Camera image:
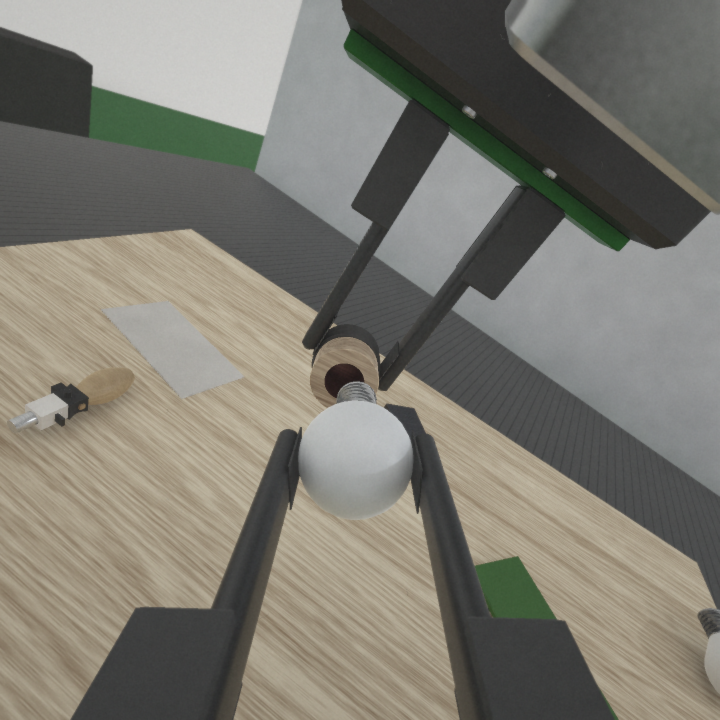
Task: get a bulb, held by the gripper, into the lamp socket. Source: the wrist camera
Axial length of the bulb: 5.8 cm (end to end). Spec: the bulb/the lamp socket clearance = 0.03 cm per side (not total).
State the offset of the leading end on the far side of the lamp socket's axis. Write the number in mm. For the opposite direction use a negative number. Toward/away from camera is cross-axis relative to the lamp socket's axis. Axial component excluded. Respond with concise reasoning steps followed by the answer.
Leading end at [356, 397], lamp socket at [344, 382]
Gap along the axis ≈ 8.7 mm
Pushed straight in, it lands at [356, 389]
Its miss has a component of 6.4 px farther from the camera
Scale that way ≈ 2.07 px/mm
Offset = 6.4 / 2.07 = 3.1 mm
So: +3.1
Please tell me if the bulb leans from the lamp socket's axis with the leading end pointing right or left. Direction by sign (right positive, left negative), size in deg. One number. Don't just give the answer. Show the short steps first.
Leading end at [356, 397]
50 mm back along its center line: [355, 481]
If it were straight, that would be at [353, 470]
The difference has a component of 2.7 px right
At about 3.28 px/mm, that's 2.7 / 3.28 = 0.8 mm
Its rear end leans asin(0.8 / 50) = 1° that way, so its leading end points left
So: -1
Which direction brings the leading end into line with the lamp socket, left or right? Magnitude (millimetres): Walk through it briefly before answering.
Leading end at [356, 397], lamp socket at [344, 382]
Gap along the axis ≈ 8.7 mm
Pushed straight in, it lands at [356, 389]
Its miss has a component of 13.1 px right
Scale that way ≈ 2.26 px/mm
Offset = 13.1 / 2.26 = 5.8 mm
So: 5.8 mm left
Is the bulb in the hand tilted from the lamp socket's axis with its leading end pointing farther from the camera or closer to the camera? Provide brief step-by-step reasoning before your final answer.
If it were straight, the bulb would be seen about 26° from end-on
It's seen about 31° from end-on
Its rear end leans 31 - 26 = 5° farther from the camera, so its leading end points closer to the camera
So: Closer
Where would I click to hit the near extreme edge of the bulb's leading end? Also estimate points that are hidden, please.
[357, 381]
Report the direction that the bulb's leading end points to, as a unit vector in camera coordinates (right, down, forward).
[0.00, -0.42, 0.91]
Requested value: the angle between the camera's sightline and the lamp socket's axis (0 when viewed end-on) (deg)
24
